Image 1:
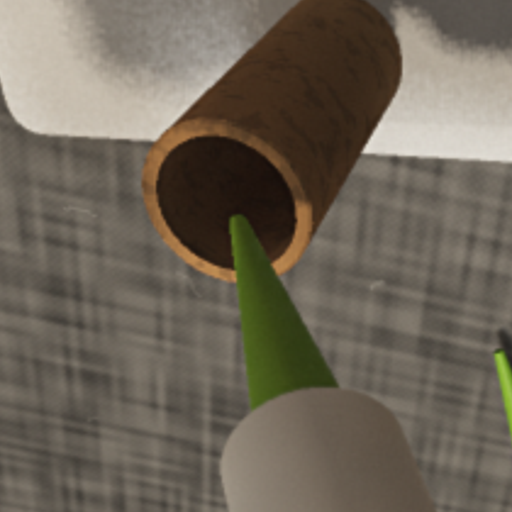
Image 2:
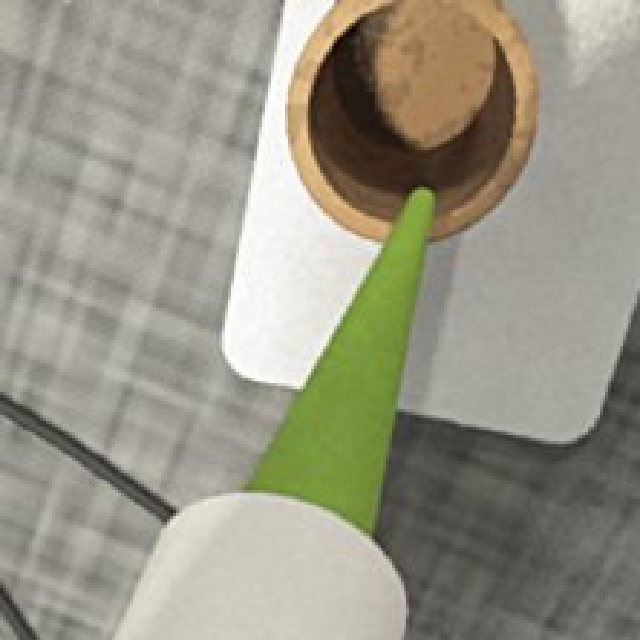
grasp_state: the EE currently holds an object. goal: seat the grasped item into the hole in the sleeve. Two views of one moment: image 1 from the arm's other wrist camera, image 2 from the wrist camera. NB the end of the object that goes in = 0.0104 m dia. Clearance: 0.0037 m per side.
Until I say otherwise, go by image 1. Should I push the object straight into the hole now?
Not yet. Swing the object's rear end 23.7 degrees left and 7.1 degrees up in the image, pivoting on its tip. Shift the object 5.0 mm left. Then push it straight in.
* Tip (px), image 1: (238,222)
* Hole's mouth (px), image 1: (227,205)
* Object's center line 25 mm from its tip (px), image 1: (276,339)
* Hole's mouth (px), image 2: (410,115)
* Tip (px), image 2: (422,201)
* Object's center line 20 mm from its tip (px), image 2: (367,351)
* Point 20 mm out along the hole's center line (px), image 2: (409,149)
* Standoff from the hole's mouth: 10.3 mm
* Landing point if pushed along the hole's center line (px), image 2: (422,180)
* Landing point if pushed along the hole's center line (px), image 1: (262,190)
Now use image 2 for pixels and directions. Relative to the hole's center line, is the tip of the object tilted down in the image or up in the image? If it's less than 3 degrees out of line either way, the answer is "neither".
Up
